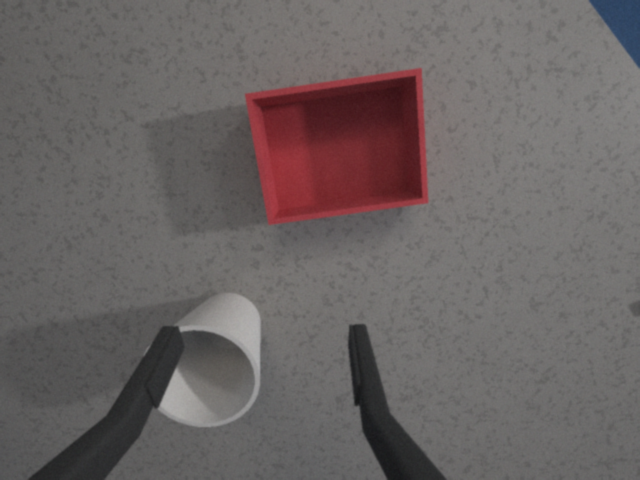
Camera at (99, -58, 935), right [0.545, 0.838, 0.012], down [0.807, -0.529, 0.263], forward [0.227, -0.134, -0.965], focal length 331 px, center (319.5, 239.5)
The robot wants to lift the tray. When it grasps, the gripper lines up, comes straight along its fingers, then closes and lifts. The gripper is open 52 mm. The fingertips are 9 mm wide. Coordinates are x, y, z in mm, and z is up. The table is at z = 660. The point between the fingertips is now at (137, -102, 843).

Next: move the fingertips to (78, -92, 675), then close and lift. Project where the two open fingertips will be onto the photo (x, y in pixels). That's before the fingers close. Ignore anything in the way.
(228, 150) and (296, 150)

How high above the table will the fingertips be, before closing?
15 mm

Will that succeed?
Yes
